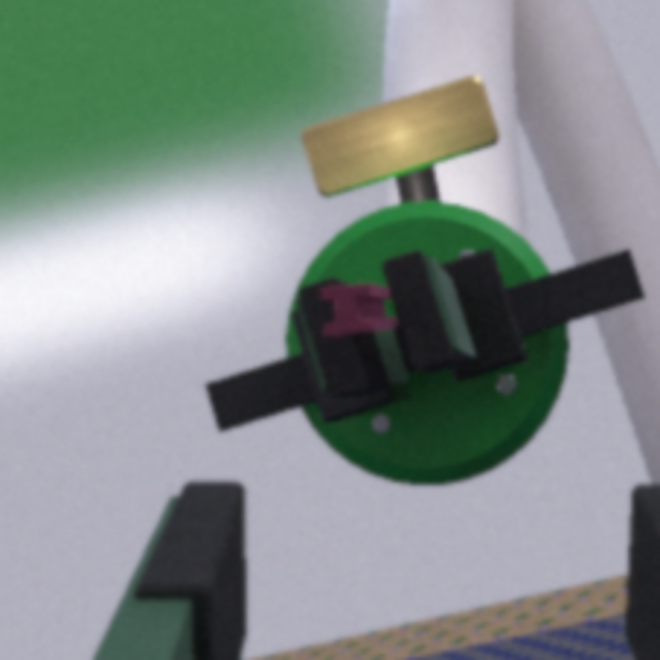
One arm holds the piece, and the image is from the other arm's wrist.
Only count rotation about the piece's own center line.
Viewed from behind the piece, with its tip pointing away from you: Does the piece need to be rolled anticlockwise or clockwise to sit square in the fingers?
clockwise
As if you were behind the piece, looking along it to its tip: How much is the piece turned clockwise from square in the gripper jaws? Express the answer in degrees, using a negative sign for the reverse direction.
-11
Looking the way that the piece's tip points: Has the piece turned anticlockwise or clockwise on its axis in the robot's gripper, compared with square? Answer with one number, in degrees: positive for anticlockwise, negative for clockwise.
11
